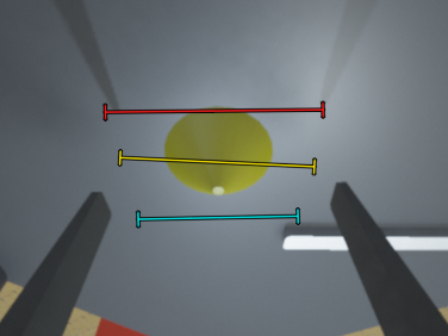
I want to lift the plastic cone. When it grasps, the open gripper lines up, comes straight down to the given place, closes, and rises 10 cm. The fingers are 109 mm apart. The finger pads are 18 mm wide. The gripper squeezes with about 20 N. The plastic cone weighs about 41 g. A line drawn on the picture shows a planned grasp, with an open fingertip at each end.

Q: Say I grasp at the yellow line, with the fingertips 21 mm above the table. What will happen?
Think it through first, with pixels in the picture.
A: Open fingertips: [120, 157] and [314, 166]
Way in: clear.
The fingers overlap it by 12 mm from their tips.
They meet a corner or a slope.
That's too steep for friction to hold.
Answer: It slips out of the fingers as they lift.
